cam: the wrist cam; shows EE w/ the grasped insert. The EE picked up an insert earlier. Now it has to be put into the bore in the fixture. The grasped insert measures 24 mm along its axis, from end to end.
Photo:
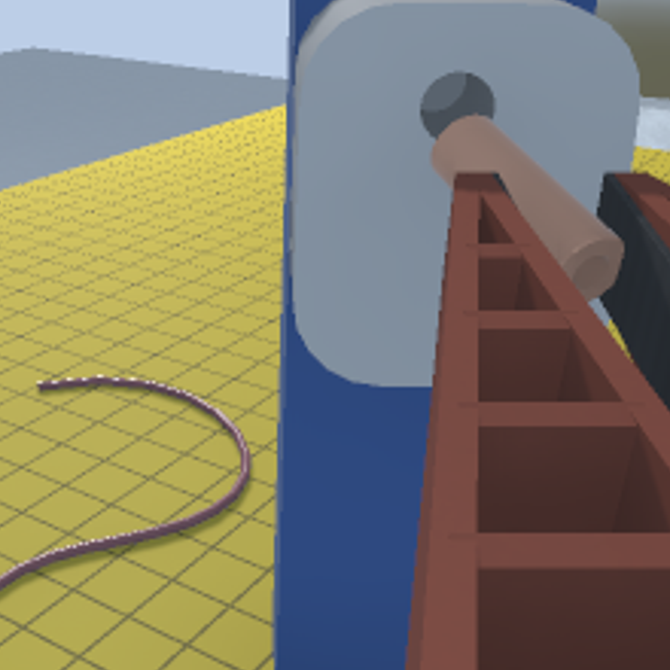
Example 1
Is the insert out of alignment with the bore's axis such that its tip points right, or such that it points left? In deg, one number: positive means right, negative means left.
-23

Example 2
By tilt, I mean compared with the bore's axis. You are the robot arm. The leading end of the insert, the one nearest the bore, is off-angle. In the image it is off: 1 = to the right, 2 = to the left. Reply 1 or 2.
2

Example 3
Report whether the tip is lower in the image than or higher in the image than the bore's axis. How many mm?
Lower, 3.0 mm

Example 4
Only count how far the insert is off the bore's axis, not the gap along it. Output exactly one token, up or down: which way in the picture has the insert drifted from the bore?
down

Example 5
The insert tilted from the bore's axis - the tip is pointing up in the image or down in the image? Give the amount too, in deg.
Up, 18°

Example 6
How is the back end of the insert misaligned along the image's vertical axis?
Tilted down

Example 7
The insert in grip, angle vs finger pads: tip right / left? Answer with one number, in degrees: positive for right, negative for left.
-20

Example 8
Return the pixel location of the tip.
[464, 147]

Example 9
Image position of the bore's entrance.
[457, 108]

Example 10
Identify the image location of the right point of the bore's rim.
[495, 109]

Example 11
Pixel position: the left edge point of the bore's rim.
[420, 108]

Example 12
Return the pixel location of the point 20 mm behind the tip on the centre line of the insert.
[564, 247]

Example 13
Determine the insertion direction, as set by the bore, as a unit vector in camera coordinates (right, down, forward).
[0.05, -0.32, 0.95]

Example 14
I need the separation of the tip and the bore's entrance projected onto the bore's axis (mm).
7.5 mm

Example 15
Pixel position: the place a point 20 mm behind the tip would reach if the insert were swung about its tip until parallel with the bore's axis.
[498, 195]

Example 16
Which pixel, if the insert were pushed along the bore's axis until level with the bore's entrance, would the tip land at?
[453, 133]
